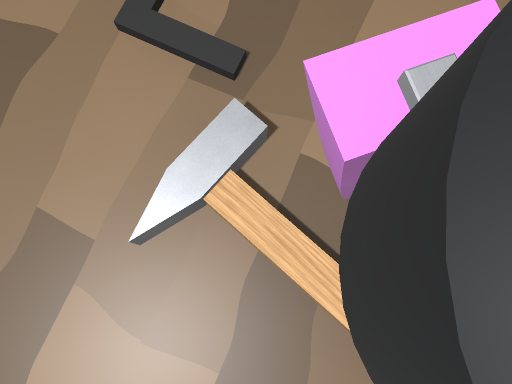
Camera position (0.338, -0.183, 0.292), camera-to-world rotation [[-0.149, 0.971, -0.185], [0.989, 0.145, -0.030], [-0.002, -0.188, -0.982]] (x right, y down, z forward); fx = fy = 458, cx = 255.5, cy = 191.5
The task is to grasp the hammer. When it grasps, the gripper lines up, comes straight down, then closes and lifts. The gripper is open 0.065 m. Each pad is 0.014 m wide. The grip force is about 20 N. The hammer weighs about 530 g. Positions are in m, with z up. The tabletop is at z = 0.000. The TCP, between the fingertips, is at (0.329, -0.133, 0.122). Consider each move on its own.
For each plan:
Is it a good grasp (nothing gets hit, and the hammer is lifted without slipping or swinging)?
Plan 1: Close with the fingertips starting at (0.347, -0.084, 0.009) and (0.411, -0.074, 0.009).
No
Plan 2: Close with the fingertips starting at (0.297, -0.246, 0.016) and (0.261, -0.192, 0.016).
No
